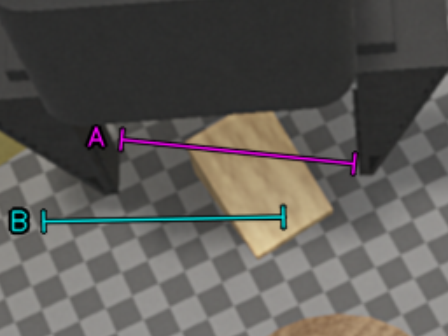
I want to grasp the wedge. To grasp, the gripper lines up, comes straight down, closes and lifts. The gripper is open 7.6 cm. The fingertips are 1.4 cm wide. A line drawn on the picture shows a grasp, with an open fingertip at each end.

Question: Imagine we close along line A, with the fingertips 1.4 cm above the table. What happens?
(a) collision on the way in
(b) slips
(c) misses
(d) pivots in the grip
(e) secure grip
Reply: b
